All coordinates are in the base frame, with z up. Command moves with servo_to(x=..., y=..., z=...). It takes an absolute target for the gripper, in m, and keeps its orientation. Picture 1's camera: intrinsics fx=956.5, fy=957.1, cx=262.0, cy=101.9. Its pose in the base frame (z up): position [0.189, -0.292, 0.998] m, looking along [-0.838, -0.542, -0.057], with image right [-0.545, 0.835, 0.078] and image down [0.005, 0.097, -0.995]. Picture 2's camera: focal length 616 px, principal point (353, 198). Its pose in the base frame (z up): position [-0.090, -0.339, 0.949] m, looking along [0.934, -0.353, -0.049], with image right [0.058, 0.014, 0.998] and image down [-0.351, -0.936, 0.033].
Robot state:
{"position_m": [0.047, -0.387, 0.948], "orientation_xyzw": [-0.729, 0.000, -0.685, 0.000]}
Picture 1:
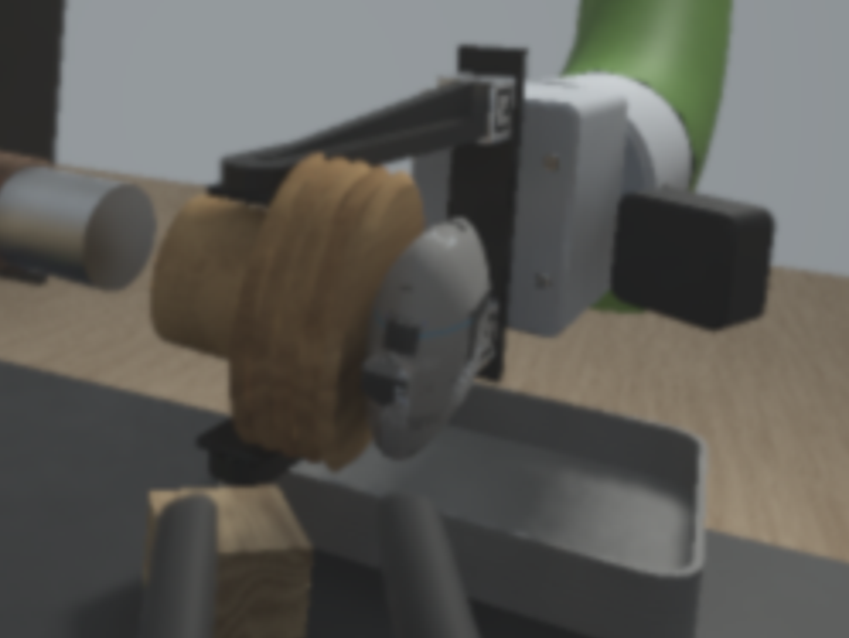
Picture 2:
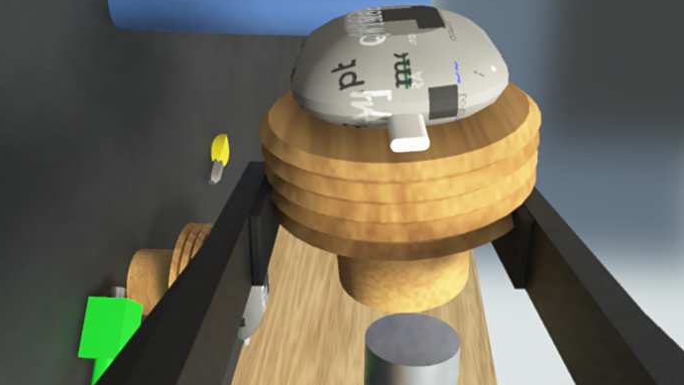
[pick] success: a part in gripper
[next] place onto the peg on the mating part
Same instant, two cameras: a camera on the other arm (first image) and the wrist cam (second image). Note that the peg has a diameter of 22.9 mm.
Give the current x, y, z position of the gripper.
[0.047, -0.387, 0.948]
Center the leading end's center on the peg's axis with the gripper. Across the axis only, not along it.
servo_to(x=0.047, y=-0.387, z=0.951)
